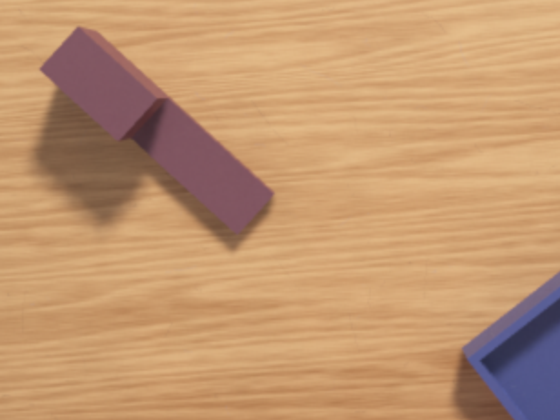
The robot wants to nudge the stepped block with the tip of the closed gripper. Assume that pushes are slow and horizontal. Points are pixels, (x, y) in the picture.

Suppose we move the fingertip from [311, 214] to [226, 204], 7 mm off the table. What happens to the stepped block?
It slides, and turns clockwise by about 10° (seen from above).
